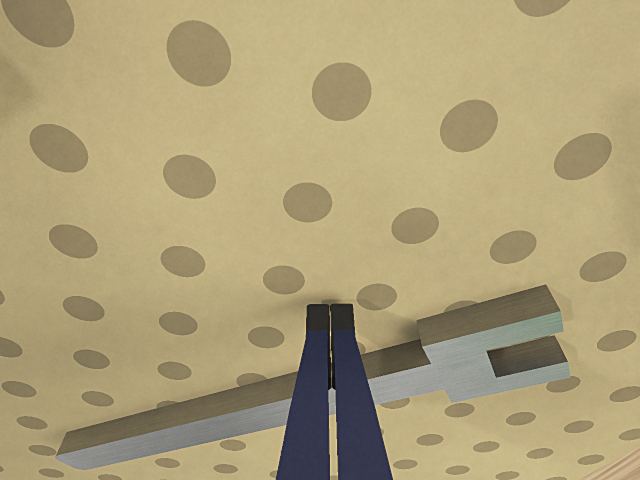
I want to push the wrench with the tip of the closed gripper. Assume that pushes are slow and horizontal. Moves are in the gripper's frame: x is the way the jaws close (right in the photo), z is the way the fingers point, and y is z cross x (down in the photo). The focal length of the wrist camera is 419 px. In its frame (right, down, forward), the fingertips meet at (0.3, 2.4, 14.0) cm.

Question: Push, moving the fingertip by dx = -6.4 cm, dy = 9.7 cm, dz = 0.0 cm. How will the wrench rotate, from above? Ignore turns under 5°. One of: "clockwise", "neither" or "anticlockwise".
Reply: anticlockwise
